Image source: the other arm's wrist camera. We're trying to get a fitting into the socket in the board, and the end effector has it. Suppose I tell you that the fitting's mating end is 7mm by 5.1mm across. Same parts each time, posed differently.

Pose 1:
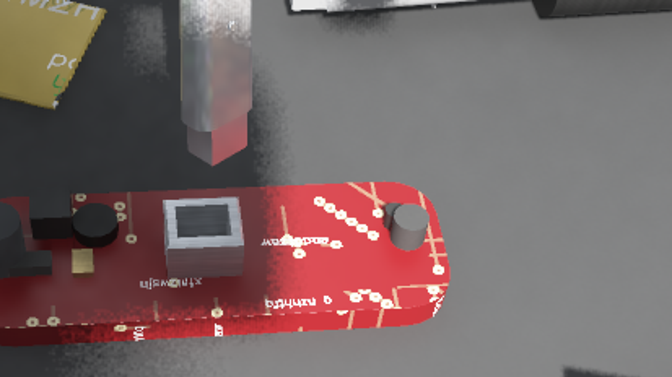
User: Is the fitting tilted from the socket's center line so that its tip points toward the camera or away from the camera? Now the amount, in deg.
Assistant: 10° toward
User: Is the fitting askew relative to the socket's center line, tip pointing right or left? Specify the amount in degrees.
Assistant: 2° right
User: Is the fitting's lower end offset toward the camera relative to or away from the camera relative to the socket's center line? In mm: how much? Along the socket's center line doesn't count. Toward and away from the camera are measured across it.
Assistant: 6.6 mm away
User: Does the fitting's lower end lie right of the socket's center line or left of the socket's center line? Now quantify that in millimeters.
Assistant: 1.9 mm right
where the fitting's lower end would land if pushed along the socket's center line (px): (216, 187)

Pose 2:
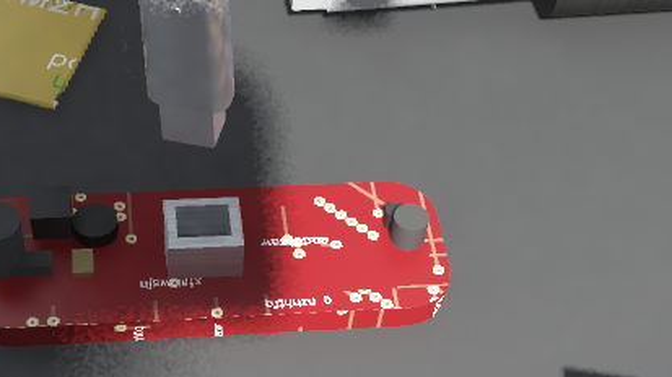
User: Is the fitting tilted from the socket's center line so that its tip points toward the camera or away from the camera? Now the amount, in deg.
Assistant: 1° toward
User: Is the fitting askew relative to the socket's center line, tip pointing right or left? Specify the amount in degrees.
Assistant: 4° right
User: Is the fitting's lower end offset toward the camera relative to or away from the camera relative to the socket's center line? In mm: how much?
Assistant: 4.9 mm toward
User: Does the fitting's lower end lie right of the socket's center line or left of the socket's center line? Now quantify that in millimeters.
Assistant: 1.4 mm left
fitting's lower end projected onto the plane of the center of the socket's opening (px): (193, 246)

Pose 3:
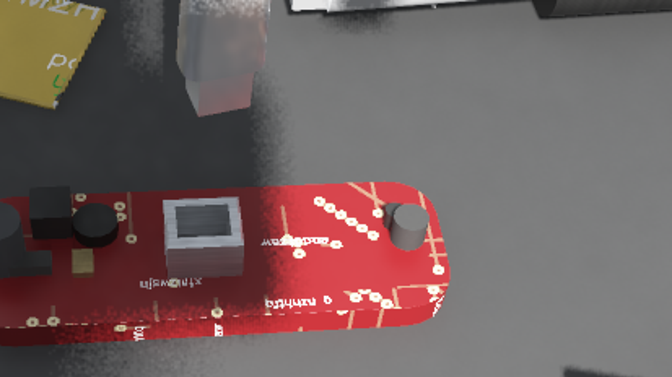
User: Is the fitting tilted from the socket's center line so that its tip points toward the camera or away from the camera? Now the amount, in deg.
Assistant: 1° away
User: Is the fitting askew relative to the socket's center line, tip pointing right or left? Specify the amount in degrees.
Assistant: 2° left
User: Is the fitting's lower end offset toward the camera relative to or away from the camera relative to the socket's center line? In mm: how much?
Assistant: 3.1 mm toward
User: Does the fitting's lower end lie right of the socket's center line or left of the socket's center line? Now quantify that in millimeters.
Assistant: 1.6 mm right
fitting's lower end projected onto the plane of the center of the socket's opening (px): (213, 237)

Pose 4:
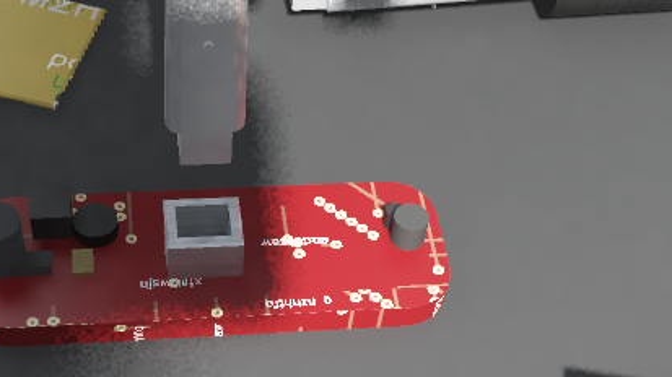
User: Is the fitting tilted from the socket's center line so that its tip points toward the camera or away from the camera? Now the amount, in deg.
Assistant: 0°
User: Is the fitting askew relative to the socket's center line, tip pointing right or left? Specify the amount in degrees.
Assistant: 0°
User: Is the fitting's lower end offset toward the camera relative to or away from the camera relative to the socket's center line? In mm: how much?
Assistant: 0.0 mm
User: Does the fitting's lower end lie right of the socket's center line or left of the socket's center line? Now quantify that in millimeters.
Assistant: 0.0 mm
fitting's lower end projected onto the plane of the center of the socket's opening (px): (203, 220)

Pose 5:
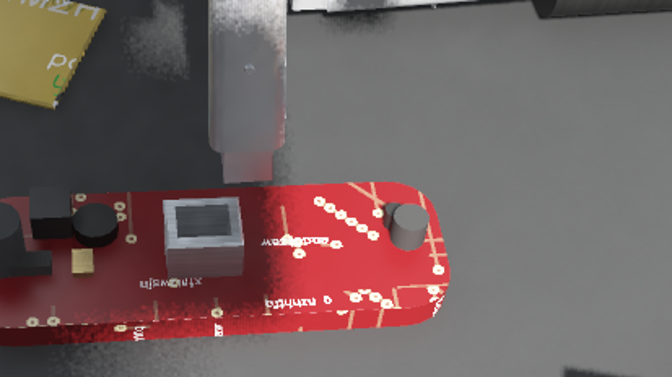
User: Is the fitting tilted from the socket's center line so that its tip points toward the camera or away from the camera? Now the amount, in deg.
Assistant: 2° toward
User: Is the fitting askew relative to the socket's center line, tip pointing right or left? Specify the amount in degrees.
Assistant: 2° right
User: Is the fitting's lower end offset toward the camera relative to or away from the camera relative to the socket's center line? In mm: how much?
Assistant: 4.3 mm away
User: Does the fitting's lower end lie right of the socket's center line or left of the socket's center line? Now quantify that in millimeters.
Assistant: 6.1 mm right
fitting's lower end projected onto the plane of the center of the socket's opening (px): (244, 200)

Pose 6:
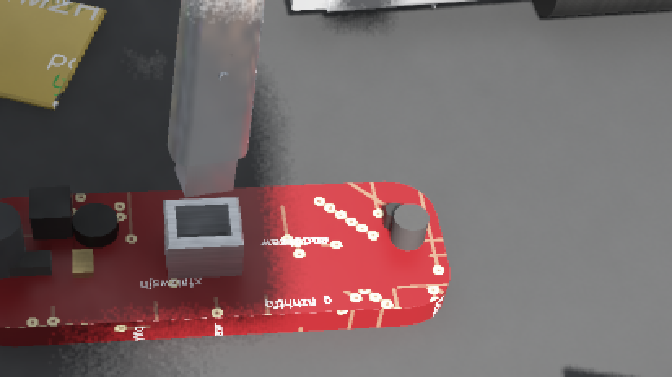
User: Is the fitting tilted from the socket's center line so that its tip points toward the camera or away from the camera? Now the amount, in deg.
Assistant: 2° toward
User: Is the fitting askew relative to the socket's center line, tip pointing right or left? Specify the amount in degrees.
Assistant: 4° left
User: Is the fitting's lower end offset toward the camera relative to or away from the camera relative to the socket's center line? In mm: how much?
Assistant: 2.5 mm toward
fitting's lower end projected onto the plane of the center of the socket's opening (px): (203, 233)

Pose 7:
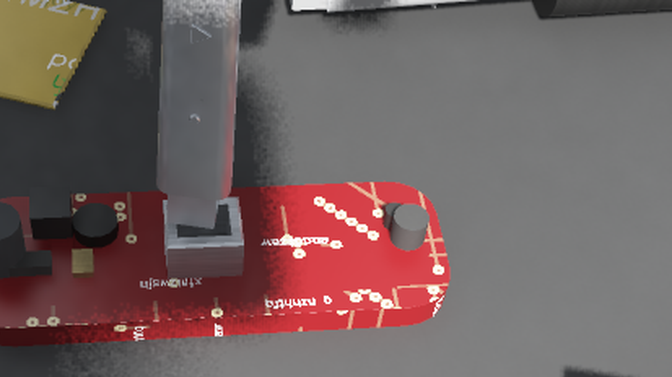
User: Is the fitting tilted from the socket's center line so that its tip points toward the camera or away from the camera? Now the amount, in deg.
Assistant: 2° toward
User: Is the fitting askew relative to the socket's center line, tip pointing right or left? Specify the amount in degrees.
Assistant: 2° left
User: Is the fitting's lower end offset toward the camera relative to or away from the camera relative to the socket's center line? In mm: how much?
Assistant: 0.5 mm away
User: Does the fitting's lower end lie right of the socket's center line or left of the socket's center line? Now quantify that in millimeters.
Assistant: 1.5 mm left
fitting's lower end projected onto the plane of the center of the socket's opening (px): (192, 217)

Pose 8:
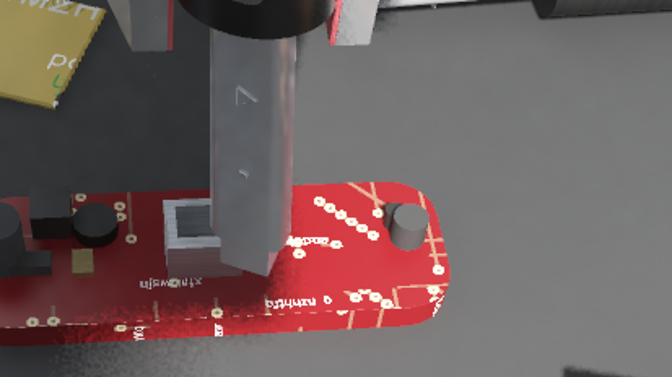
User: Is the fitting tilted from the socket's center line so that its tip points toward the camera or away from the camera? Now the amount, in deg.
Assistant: 4° away
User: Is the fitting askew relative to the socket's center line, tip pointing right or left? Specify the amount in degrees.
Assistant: 2° right
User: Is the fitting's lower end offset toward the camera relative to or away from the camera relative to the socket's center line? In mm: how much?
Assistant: 10.1 mm toward
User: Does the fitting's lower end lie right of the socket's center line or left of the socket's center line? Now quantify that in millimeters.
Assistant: 7.0 mm right
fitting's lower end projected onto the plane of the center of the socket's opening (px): (249, 275)
